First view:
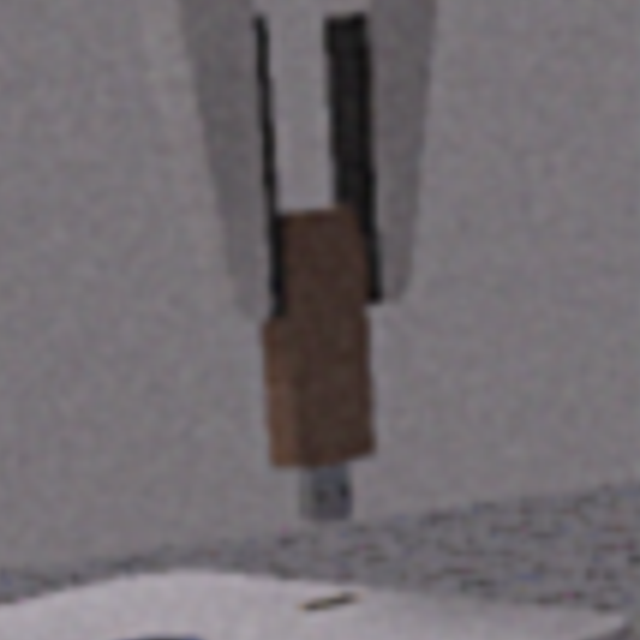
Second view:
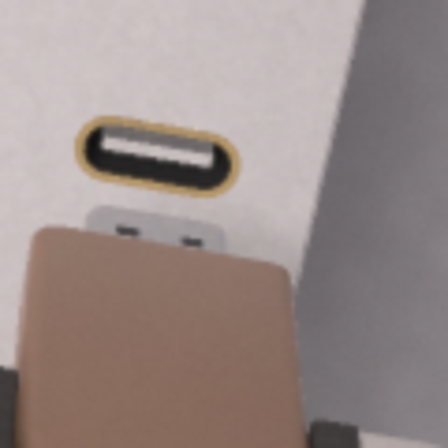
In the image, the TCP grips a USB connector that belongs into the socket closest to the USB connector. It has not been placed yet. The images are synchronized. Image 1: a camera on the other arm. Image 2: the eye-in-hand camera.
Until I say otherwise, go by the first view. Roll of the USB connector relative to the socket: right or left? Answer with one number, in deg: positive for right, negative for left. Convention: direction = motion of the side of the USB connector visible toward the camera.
0
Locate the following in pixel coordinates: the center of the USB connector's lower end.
(327, 521)
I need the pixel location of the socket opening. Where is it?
(330, 602)
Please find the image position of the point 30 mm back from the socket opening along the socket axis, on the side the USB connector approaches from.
(314, 347)
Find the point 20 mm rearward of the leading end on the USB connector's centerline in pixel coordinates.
(317, 349)
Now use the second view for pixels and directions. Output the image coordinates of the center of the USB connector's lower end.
(155, 231)
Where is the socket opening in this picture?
(157, 157)
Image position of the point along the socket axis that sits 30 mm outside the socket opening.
(157, 394)
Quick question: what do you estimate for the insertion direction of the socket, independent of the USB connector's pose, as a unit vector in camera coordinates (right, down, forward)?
[0.00, -0.49, 0.87]
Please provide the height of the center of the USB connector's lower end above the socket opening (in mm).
9.9
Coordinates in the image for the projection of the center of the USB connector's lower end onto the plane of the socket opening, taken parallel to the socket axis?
(155, 162)
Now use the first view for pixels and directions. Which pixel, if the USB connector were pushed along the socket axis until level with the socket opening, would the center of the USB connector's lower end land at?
(332, 603)
